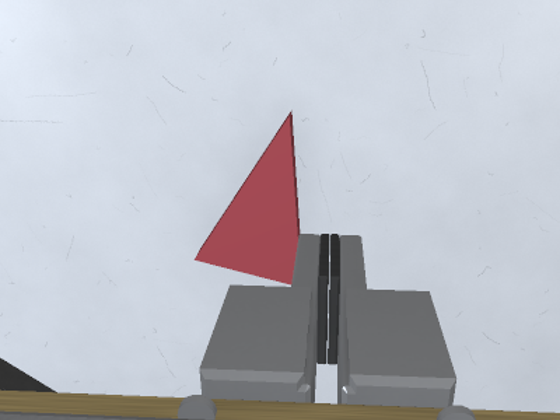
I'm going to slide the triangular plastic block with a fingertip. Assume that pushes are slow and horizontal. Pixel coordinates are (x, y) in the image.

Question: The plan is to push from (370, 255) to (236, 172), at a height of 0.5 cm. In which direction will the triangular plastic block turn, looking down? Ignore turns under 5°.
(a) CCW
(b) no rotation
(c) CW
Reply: a
